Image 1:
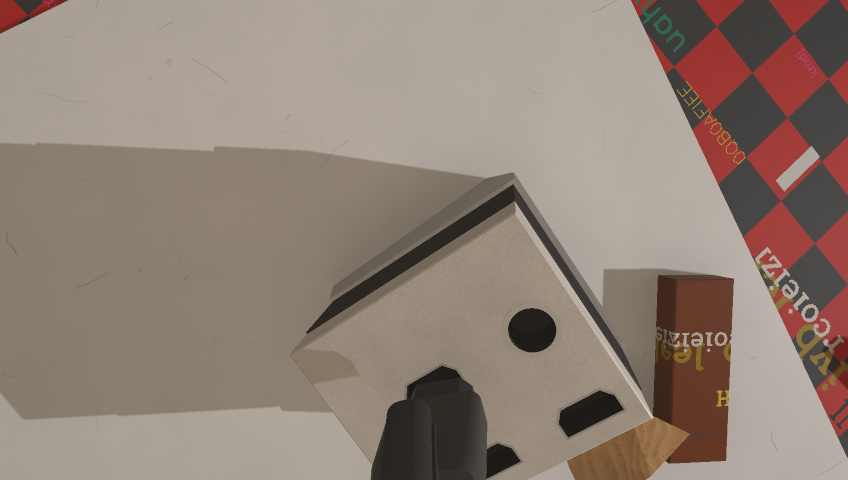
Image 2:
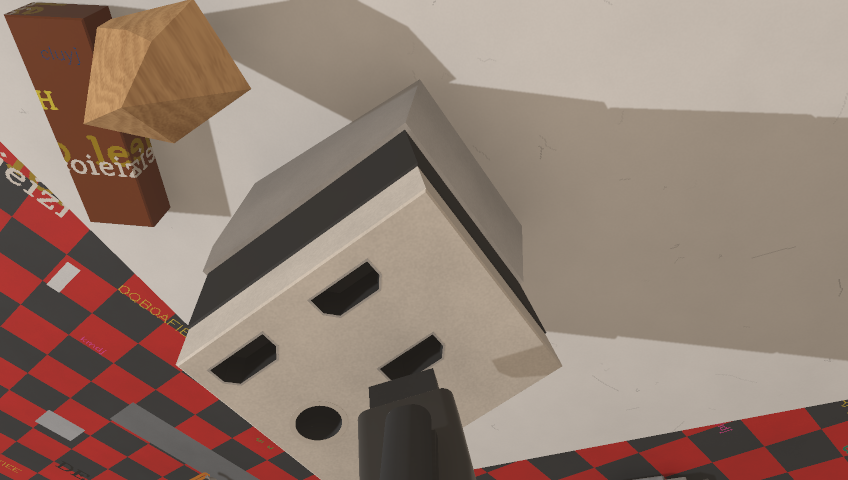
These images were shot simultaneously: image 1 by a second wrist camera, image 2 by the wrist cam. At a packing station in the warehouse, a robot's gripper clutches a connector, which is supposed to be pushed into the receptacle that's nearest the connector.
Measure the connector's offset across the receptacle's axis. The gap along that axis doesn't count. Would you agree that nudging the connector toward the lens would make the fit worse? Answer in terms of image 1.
Yes

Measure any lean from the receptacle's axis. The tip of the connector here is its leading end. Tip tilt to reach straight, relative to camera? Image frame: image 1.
3° away from the camera.

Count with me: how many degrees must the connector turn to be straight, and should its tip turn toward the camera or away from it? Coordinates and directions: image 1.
3 degrees, away from the camera.

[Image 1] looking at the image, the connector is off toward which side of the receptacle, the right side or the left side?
the right side

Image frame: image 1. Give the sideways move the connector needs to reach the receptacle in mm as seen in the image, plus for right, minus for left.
-3.2 mm

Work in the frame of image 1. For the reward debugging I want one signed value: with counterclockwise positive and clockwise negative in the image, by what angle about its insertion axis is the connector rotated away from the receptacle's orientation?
-20°
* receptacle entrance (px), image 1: (432, 387)
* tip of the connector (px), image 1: (442, 393)
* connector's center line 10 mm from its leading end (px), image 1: (438, 413)
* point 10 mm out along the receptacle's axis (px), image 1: (428, 404)
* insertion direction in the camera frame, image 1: [0.14, -0.23, 0.96]
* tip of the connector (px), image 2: (404, 388)
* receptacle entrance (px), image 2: (414, 360)
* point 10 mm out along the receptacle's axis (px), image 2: (419, 384)
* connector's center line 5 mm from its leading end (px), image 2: (406, 400)
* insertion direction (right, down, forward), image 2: [-0.14, -0.45, 0.88]
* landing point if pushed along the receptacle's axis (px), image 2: (401, 369)
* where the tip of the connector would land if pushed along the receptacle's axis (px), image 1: (445, 379)

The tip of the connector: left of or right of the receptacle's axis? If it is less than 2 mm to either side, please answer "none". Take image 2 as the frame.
left

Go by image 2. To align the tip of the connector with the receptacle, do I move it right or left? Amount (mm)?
4.1 mm right
